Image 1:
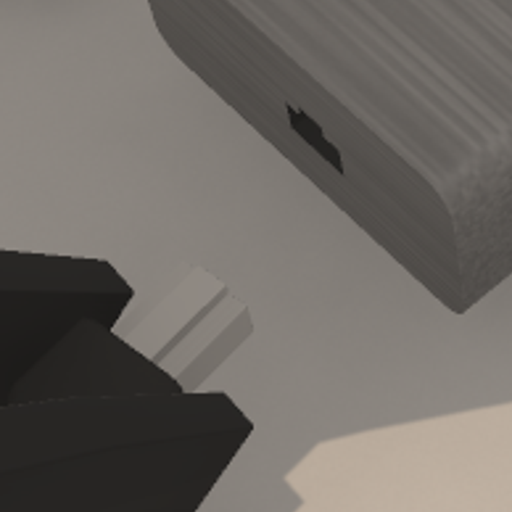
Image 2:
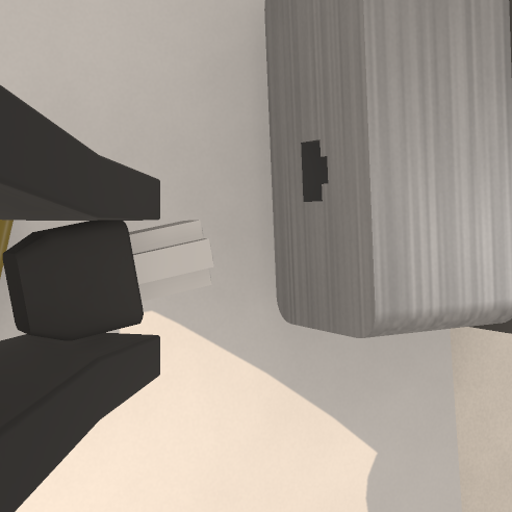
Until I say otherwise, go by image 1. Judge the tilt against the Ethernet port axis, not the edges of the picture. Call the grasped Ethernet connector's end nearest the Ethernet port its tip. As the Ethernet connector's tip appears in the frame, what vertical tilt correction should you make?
Tip tilted down
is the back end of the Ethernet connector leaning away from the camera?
no
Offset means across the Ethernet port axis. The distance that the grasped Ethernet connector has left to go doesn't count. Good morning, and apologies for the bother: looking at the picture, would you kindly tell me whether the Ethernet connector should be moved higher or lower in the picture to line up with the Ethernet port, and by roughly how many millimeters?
Higher, by 9.1 mm
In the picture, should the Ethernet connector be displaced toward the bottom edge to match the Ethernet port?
No
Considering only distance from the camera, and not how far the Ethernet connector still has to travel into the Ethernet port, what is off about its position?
It is too close to the camera
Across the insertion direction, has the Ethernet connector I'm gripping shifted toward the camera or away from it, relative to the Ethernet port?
It has shifted toward the camera.
